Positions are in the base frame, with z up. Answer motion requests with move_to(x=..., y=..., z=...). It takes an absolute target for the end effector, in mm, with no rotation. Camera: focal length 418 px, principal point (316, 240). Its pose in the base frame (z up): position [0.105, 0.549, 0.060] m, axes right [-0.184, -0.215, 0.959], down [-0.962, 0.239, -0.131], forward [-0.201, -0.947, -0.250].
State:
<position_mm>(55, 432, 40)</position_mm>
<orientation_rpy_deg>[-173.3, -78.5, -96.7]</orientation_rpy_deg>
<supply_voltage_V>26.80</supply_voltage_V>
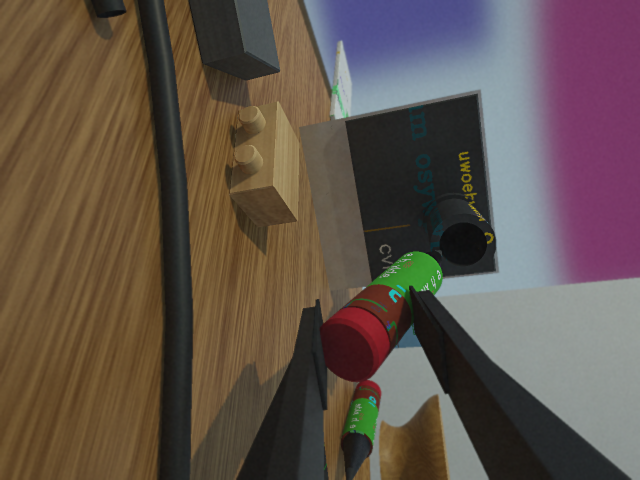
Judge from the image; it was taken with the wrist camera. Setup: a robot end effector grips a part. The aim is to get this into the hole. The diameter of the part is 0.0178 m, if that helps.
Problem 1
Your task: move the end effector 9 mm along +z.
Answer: move_to(x=55, y=432, z=49)

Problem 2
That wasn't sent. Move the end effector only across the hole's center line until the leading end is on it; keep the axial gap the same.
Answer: move_to(x=56, y=432, z=50)
